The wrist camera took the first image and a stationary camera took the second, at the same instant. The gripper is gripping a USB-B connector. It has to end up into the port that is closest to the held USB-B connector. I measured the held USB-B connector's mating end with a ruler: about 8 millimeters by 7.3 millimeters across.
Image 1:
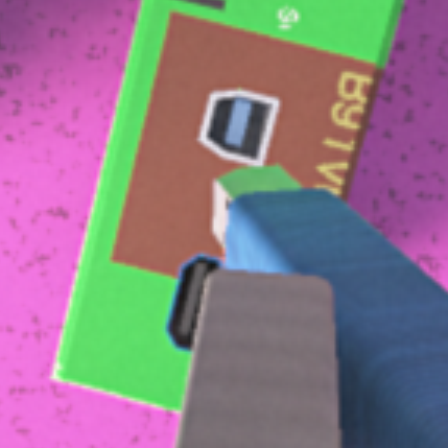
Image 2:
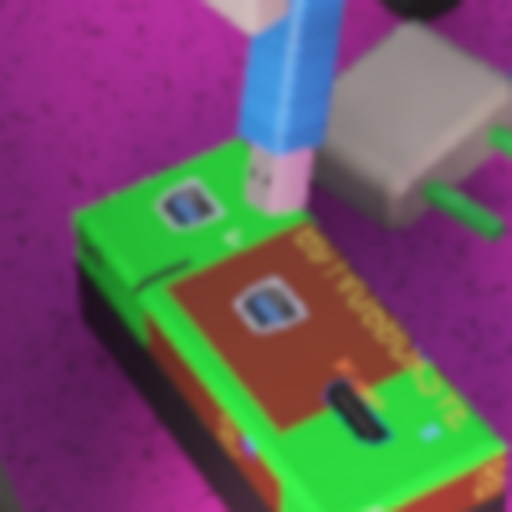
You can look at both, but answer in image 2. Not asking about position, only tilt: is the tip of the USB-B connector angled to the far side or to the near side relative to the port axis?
Near side

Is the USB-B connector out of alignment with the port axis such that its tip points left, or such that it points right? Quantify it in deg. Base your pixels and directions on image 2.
Left, 9 deg

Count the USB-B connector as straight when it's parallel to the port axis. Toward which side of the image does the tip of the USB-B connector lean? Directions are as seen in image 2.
Left

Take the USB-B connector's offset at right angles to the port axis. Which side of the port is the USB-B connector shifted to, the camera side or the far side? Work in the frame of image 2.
The far side, 2.8 mm.

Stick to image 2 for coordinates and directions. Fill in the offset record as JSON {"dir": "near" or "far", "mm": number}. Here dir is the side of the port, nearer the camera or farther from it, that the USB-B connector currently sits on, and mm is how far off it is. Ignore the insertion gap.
{"dir": "far", "mm": 2.8}

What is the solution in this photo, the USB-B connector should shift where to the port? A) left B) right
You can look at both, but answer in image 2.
A
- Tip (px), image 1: (245, 202)
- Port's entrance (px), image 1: (237, 125)
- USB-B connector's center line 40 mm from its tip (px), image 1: (414, 399)
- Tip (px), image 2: (271, 203)
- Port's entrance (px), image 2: (268, 306)
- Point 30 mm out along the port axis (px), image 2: (265, 187)
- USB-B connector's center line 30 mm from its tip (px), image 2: (295, 37)
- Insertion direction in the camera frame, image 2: [0.01, 0.66, 0.75]
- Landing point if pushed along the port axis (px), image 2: (274, 294)
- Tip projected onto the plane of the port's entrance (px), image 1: (257, 116)

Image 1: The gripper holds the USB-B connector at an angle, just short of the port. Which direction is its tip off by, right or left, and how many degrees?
Left, 19 degrees

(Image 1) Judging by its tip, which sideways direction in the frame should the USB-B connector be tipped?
Right
